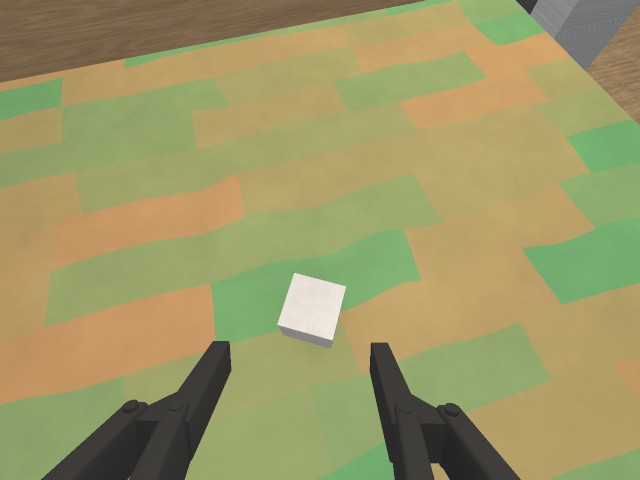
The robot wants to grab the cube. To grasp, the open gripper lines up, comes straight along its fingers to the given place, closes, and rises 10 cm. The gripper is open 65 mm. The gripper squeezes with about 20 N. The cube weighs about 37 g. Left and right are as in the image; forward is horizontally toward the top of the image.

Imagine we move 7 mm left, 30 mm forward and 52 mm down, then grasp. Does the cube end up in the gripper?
Yes.
